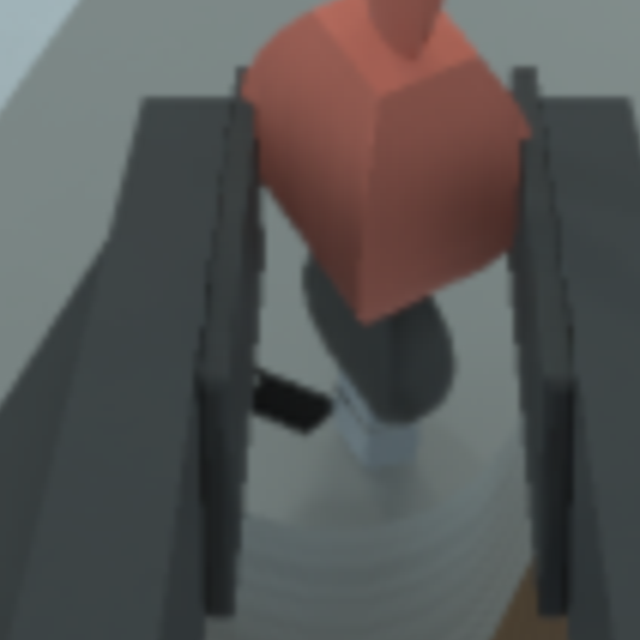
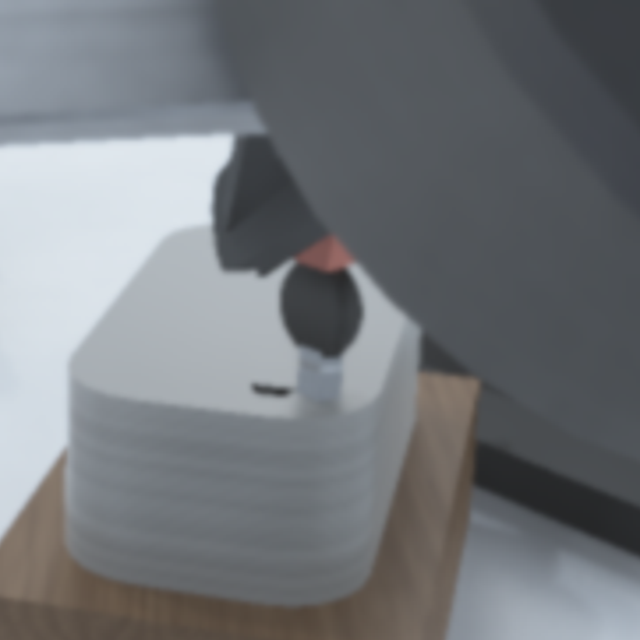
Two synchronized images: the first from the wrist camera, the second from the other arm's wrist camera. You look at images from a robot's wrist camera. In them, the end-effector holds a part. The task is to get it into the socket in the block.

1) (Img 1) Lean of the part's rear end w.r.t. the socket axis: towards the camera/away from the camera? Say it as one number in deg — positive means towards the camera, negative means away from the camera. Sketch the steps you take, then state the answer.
If it were straight, the part would be seen about 32° from end-on
It's seen about 35° from end-on
Its rear end leans 35 - 32 = 3° away from the camera, so its leading end points towards the camera
So: -3
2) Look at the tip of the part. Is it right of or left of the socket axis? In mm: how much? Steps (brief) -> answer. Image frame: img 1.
Leading end at (371, 438), socket at (290, 404)
Gap along the axis ≈ 0.2 mm
Pushed straight in, it lands at (371, 440)
Its miss has a component of 80.8 px right
Scale that way ≈ 19.49 px/mm
Offset = 80.8 / 19.49 = 4.1 mm
So: Right, 4.1 mm
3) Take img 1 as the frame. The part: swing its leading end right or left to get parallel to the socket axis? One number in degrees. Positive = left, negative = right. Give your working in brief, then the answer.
Leading end at (371, 438)
30 mm back along its center line: (394, 41)
If it were straight, that would be at (379, 64)
The difference has a component of 14.9 px right
At about 23.16 px/mm, that's 14.9 / 23.16 = 0.6 mm
Its rear end leans asin(0.6 / 30) = 1° that way, so its leading end points left
So: -1
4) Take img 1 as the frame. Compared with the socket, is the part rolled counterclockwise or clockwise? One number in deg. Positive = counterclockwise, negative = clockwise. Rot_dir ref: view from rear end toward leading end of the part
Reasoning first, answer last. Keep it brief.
Across its leading end, its midline runs from (349, 448) to (392, 428)
Matched to the socket, that would run from (360, 456) to (381, 420)
So it's rolled about 34° clockwise
So: -34
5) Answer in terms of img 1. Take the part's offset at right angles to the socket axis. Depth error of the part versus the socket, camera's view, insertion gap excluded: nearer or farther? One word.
nearer
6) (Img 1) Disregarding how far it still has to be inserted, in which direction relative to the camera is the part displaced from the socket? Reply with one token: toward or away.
toward
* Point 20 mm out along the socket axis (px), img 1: (286, 168)
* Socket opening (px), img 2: (271, 390)
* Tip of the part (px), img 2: (315, 394)
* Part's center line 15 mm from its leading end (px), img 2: (323, 258)
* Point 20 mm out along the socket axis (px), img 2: (278, 211)
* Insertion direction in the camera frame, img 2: [0.00, 0.96, 0.27]
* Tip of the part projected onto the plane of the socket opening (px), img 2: (315, 396)
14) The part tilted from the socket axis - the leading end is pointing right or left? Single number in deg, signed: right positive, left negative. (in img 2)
0
